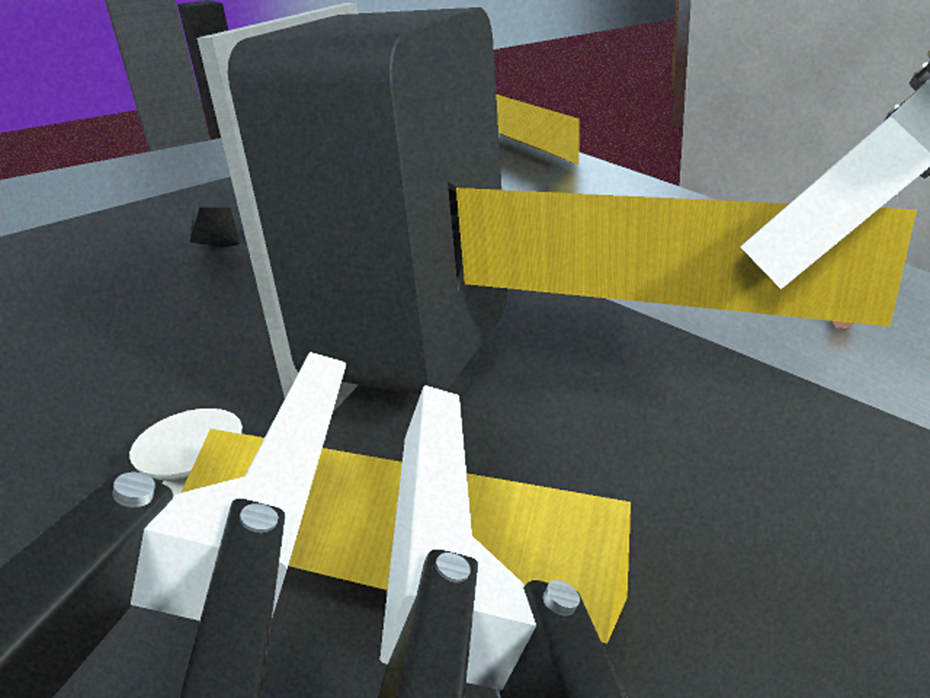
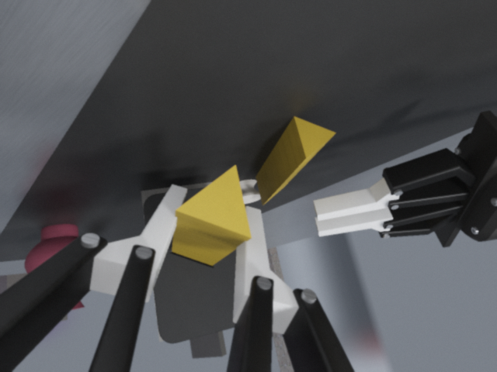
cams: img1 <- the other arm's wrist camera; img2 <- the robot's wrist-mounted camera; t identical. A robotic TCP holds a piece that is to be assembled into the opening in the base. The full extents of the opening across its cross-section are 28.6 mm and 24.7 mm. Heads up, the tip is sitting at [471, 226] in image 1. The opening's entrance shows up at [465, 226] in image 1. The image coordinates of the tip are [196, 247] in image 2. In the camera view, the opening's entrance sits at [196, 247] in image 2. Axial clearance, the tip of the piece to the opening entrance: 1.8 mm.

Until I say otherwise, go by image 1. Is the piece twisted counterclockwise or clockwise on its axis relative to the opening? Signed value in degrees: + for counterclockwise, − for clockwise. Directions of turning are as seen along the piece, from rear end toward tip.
0
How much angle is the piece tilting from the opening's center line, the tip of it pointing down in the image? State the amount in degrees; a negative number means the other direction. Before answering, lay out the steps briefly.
Tip at [471, 226]
50 mm back along its center line: [650, 239]
If it were straight, that would be at [650, 239]
The difference has a component of 0.0 px down in the image
At about 3.93 px/mm, that's 0.0 / 3.93 = 0.0 mm
Its rear end leans asin(0.0 / 50) = 0° that way
So: 0
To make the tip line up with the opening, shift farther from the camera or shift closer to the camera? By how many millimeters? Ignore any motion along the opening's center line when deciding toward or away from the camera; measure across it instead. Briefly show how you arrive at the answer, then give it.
Tip at [471, 226], opening at [465, 226]
Gap along the axis ≈ 1.8 mm
Pushed straight in, it lands at [465, 226]
Its miss has a component of 0.0 px closer to the camera
Scale that way ≈ 1.35 px/mm
Offset = 0.0 / 1.35 = 0.0 mm
So: 0.0 mm
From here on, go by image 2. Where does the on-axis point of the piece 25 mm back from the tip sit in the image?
[200, 240]
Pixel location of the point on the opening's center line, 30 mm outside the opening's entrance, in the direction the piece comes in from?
[200, 240]
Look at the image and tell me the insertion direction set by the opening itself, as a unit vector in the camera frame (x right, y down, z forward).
[-0.24, 0.33, 0.92]
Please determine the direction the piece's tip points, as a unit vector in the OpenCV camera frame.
[-0.24, 0.33, 0.92]
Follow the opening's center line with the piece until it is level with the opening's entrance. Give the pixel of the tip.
[196, 247]
